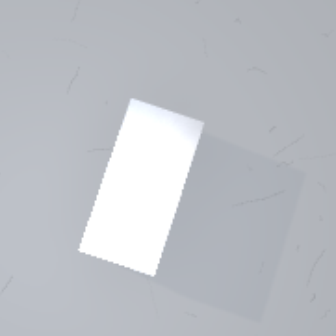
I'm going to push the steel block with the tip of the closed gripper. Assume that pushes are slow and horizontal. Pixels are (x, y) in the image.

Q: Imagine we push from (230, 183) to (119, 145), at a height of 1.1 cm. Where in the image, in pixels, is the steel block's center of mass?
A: (142, 187)

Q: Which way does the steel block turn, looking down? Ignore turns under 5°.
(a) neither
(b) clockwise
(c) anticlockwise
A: c
